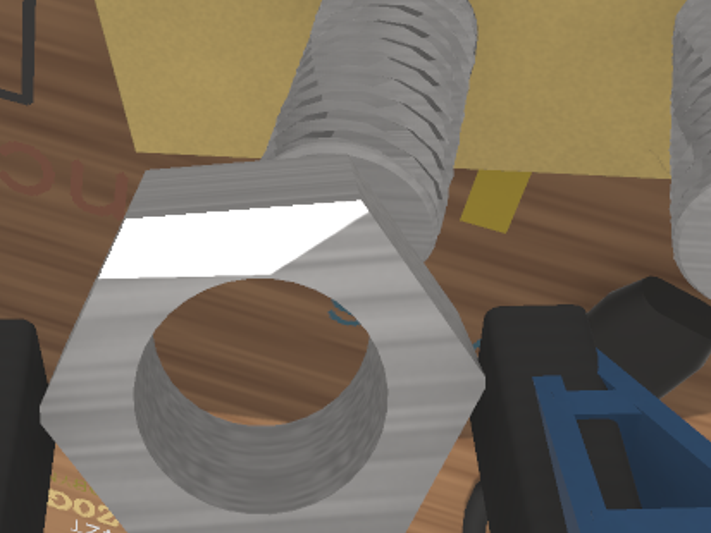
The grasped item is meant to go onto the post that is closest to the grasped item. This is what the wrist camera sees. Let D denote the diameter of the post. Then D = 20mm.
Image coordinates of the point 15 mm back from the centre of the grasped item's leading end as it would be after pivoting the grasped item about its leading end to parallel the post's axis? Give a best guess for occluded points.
(218, 454)
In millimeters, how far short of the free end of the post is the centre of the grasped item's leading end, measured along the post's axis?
14 mm
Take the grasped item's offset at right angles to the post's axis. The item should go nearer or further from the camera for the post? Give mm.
Nearer, 3 mm.
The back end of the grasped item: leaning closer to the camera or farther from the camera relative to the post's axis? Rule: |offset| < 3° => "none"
closer
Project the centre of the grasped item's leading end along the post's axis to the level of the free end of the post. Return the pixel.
(293, 225)
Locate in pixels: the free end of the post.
(342, 221)
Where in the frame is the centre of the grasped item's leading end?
(261, 325)
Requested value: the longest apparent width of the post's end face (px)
179 px
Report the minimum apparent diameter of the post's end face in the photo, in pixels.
126 px
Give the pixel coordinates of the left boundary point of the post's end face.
(257, 195)
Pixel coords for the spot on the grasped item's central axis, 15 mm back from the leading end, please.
(260, 389)
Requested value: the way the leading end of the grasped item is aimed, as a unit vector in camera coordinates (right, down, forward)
[0.01, -0.23, 0.97]
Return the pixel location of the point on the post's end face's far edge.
(323, 278)
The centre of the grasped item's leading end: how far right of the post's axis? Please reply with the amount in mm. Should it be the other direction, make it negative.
-5
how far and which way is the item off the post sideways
5 mm left
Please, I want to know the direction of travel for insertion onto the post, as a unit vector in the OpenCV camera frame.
[0.25, -0.65, 0.72]
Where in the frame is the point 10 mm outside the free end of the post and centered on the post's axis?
(321, 293)
